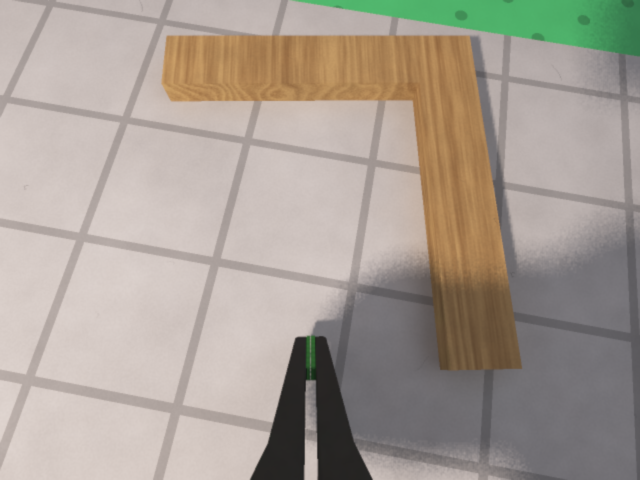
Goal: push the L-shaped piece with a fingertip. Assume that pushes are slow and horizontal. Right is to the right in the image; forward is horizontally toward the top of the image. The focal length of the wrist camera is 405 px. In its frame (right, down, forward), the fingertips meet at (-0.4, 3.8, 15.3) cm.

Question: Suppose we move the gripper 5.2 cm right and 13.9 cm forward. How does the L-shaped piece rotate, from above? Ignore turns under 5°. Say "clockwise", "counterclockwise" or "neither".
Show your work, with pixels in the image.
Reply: The push goes from (310, 341) to (419, 43).
In the image, it goes mostly up.
The center of mass is at (381, 133).
The push's line passes through the center of mass.
Pushing up, through the center of mass, slides it with almost no turn.
Answer: neither

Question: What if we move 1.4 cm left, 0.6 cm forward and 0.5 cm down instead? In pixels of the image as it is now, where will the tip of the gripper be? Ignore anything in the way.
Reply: (276, 326)

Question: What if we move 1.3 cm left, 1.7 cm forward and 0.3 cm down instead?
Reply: (277, 297)

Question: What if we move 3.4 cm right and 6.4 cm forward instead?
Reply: (392, 185)

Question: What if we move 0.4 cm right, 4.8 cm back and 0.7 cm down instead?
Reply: (320, 478)
